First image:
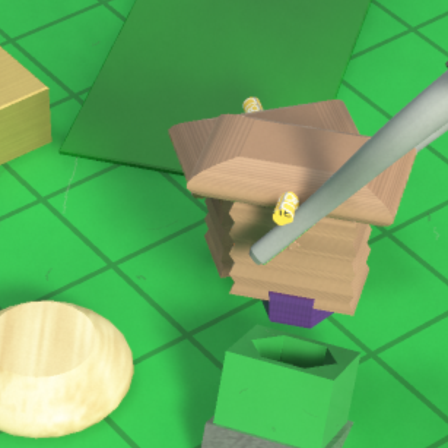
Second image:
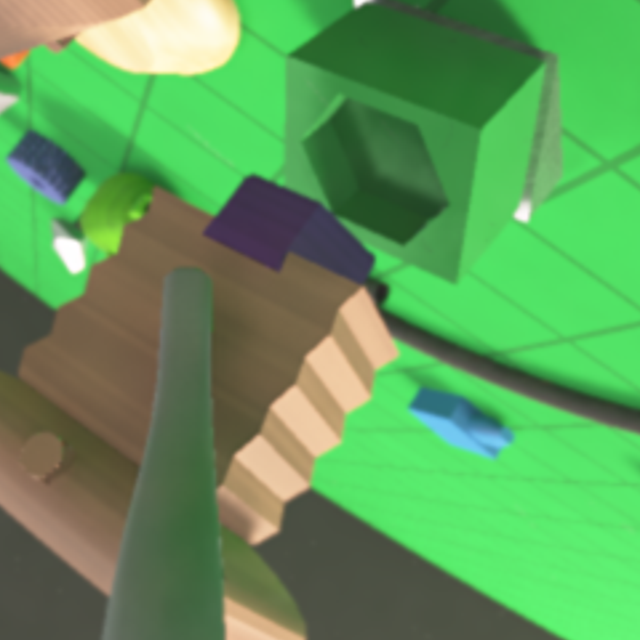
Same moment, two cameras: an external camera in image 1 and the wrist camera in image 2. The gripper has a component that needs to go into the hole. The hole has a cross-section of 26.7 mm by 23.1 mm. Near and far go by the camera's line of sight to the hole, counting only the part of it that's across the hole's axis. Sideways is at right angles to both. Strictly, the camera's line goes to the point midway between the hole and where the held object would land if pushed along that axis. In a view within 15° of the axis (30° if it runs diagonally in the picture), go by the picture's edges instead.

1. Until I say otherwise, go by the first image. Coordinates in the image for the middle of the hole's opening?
(294, 351)

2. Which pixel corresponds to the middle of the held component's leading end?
(299, 302)

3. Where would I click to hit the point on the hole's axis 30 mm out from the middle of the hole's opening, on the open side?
(312, 254)

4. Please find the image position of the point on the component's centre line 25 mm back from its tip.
(301, 235)

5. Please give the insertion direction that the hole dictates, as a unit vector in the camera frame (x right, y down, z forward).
[-0.16, 0.93, 0.34]

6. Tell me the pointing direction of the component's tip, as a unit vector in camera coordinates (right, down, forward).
[0.01, 0.74, 0.68]

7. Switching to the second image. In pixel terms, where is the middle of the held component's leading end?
(308, 225)

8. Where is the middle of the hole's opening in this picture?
(372, 172)

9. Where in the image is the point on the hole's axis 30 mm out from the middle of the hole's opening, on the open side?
(250, 282)

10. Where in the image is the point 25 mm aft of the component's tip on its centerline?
(204, 367)

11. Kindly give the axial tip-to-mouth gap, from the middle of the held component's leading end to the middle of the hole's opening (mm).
15.3

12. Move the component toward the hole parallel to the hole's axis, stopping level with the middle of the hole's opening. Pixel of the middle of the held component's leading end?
(366, 173)

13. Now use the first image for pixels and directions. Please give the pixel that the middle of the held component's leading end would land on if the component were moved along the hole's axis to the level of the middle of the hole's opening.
(290, 351)

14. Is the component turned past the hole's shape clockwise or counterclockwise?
counterclockwise

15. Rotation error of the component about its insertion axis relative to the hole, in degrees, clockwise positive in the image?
-5

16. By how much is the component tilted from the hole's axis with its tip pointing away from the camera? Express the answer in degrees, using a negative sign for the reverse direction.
+24

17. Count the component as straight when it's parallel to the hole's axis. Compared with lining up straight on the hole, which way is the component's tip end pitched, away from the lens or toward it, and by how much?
Away from the lens, 24°

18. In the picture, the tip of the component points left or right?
right

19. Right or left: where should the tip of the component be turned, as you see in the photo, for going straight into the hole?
left
